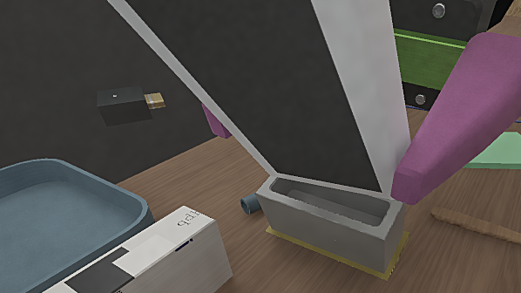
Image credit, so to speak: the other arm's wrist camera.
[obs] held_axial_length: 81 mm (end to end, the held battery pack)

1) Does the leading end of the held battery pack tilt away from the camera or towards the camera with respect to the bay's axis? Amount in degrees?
10° away

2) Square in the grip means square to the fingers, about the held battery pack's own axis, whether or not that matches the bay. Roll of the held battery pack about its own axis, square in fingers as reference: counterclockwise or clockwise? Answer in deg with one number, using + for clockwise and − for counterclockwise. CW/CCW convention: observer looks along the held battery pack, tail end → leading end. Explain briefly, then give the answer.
Across its leading end, its midline runs from (330, 186) to (342, 158)
Square in the fingers, that would run from (329, 186) to (344, 158)
So it's rolled about 6° counterclockwise
Answer: -6

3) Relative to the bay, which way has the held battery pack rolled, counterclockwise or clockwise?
Counterclockwise

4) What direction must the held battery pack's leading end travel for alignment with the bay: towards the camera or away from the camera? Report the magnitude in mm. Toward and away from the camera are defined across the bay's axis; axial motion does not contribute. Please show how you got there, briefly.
Leading end at (336, 172), bay at (327, 195)
Gap along the axis ≈ 26.9 mm
Pushed straight in, it lands at (343, 214)
Its miss has a component of 21.6 px towards the camera
Scale that way ≈ 1.59 px/mm
Offset = 21.6 / 1.59 = 13.6 mm
Answer: 13.6 mm away

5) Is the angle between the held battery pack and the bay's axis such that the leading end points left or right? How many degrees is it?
13° right

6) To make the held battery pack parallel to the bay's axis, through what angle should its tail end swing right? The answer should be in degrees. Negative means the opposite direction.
13

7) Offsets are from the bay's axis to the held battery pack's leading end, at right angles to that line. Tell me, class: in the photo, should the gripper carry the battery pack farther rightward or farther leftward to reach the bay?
It should carry it farther leftward.

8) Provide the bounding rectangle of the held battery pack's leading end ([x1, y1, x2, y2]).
[271, 149, 413, 200]

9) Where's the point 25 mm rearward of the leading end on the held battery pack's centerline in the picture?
(313, 131)

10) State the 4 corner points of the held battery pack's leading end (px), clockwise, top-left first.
(283, 149), (413, 168), (403, 200), (271, 174)
